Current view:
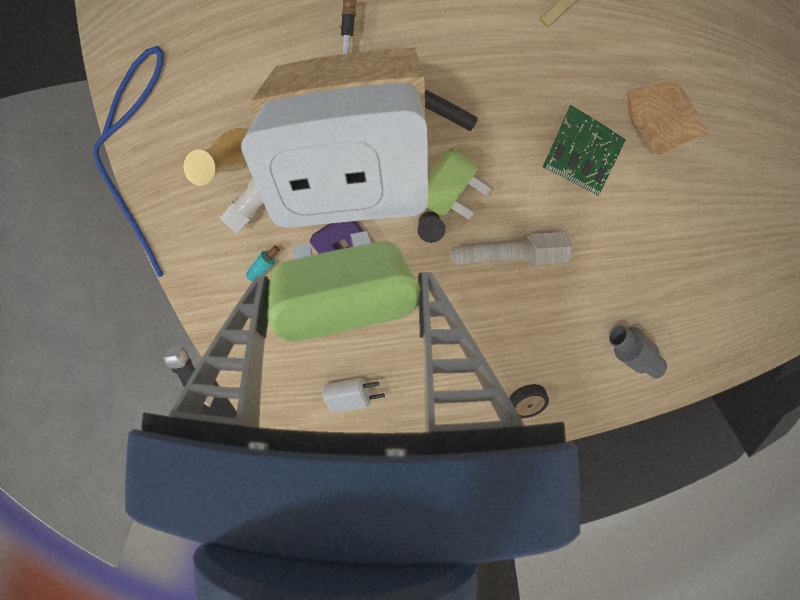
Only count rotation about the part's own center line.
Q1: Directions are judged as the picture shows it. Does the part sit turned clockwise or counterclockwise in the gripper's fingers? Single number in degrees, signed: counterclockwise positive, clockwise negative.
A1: +2
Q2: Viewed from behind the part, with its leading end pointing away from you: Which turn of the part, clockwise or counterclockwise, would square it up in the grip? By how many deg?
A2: Clockwise, 2 deg
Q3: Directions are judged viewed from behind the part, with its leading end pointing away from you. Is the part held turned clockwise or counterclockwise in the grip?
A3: Counterclockwise
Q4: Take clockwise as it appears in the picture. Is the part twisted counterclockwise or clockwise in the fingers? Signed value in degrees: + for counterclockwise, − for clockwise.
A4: +2
